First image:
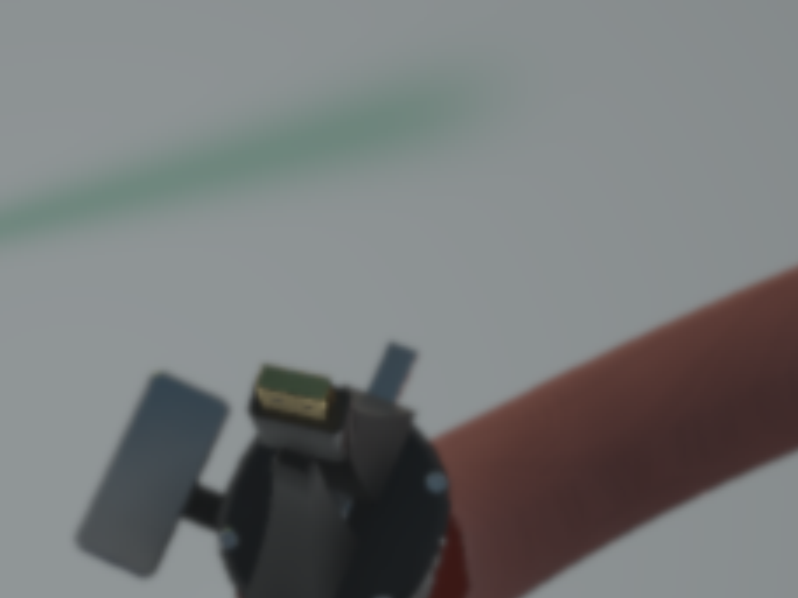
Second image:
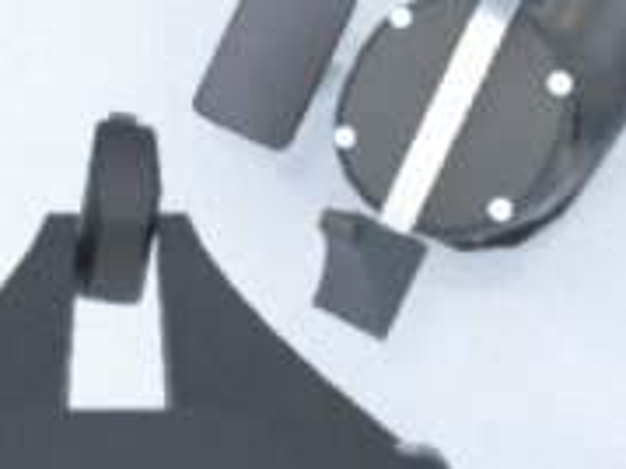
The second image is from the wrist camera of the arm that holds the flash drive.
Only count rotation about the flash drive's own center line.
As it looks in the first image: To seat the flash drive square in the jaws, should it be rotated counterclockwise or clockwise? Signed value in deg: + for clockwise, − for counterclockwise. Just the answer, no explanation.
9
